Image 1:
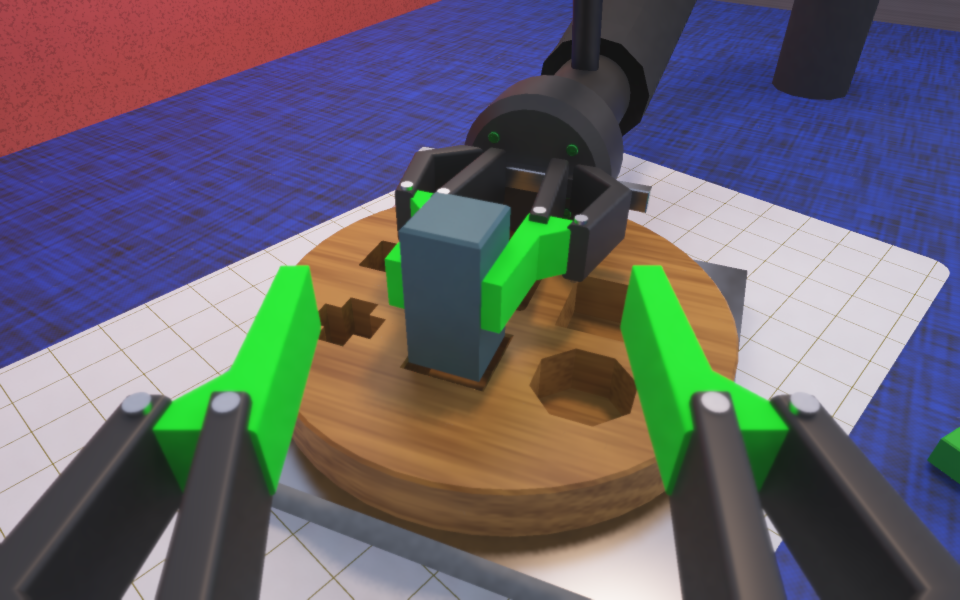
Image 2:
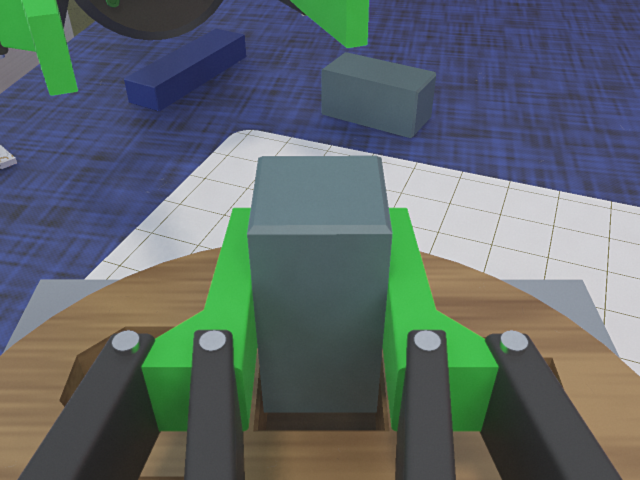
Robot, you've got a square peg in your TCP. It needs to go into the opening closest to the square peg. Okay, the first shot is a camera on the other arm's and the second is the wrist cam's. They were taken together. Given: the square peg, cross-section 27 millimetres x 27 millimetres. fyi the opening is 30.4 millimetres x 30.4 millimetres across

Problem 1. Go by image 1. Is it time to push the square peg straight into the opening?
Yes. It's lined up and straight, so push it straight in.
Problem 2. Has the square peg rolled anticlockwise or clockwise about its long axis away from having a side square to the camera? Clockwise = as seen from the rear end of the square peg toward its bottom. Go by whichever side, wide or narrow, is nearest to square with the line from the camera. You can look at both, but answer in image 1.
clockwise
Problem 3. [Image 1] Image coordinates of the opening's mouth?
x=458, y=350
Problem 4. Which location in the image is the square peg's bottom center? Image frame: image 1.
x=458, y=350
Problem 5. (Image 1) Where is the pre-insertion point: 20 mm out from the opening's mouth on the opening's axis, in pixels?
x=457, y=308
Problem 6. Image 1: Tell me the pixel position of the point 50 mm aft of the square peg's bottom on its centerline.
x=456, y=234
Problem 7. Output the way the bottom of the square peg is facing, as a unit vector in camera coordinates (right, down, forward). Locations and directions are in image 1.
[0.00, 0.80, 0.61]
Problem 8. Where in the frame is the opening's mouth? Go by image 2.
x=321, y=377
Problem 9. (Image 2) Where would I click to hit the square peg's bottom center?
x=320, y=371
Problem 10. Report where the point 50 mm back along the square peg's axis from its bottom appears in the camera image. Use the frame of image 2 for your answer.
x=319, y=215
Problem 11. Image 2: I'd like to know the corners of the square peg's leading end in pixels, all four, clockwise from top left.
x=275, y=335, x=365, y=335, x=371, y=411, x=269, y=411
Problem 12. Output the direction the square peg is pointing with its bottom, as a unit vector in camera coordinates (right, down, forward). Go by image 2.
[0.00, 0.78, 0.63]
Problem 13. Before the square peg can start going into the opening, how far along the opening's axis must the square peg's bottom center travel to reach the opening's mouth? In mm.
1.1 mm
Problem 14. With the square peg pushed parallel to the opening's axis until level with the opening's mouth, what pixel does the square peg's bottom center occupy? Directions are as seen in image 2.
x=320, y=374
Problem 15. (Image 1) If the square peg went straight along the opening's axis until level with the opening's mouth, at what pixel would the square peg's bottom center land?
x=458, y=352
